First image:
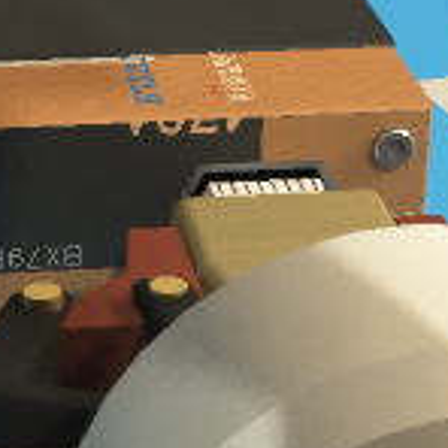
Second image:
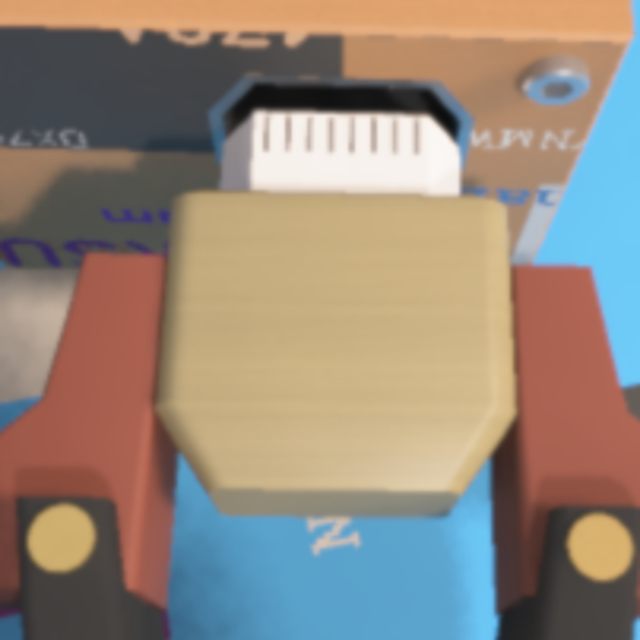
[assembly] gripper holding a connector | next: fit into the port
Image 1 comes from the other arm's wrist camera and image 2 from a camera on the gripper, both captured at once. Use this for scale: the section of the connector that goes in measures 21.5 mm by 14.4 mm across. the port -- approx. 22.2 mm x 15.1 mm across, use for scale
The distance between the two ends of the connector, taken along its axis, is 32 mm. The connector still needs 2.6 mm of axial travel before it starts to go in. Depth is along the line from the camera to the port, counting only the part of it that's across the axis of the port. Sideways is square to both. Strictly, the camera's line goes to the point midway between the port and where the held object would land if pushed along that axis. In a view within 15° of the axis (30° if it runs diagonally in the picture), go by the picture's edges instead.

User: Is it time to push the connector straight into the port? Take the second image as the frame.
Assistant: Yes. It's lined up and straight, so push it straight in.
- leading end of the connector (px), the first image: (261,228)
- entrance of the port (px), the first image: (258,219)
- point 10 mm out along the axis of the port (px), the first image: (272,252)
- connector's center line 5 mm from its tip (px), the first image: (269,244)
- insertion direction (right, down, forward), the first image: [-0.11, -0.41, 0.90]
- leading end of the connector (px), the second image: (341,150)
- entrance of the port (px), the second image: (341,125)
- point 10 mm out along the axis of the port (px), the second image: (339,223)
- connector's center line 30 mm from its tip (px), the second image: (334,475)
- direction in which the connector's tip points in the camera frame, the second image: [0.01, -0.92, 0.40]
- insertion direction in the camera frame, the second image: [0.01, -0.92, 0.40]
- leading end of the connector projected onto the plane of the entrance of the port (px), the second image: (341,126)
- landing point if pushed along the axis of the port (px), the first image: (258,220)
